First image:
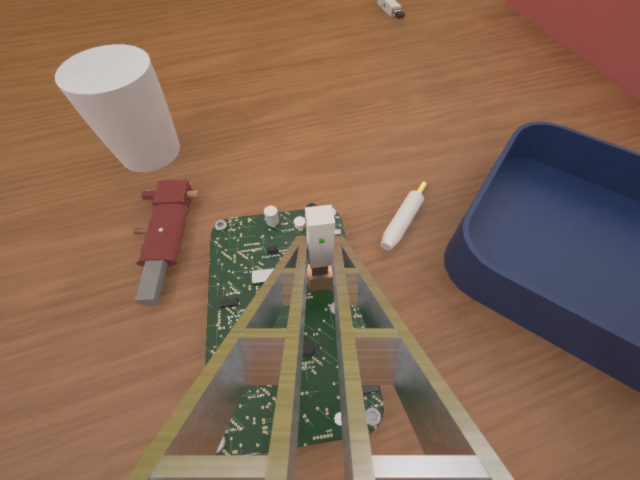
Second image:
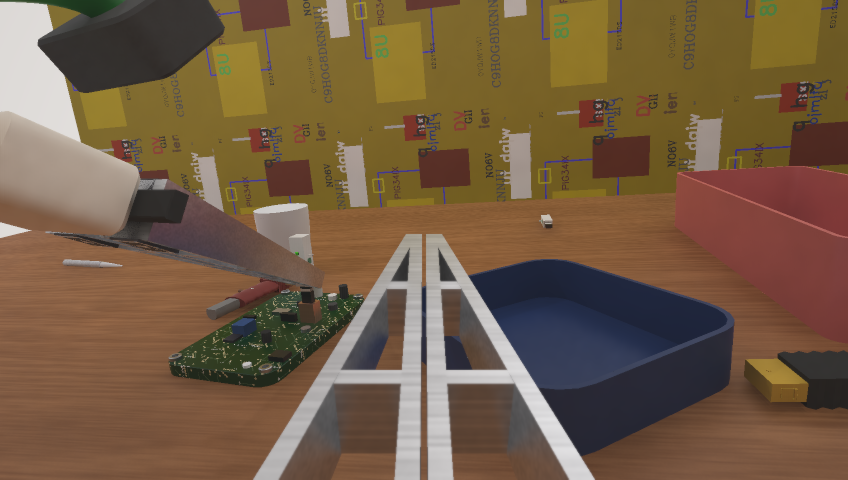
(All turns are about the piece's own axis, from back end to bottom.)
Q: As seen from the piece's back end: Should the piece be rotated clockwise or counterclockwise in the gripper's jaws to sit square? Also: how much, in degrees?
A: Clockwise, 8 degrees
